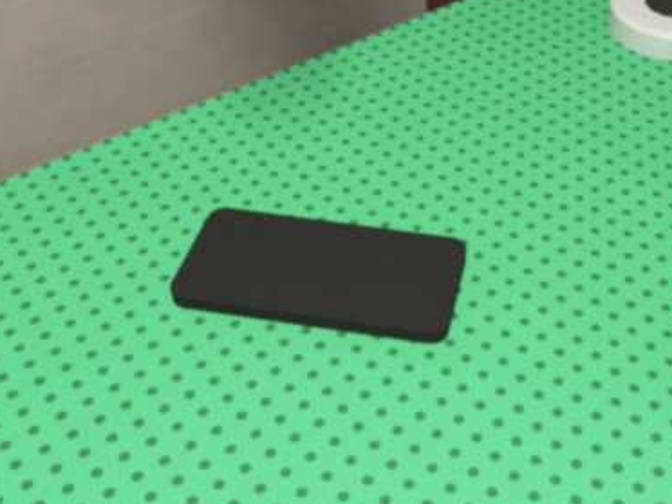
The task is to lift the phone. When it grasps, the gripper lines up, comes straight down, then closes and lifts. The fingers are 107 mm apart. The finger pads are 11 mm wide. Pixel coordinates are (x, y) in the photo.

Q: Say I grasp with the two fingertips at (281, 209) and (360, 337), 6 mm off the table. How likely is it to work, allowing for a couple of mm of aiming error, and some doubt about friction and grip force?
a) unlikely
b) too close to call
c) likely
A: b
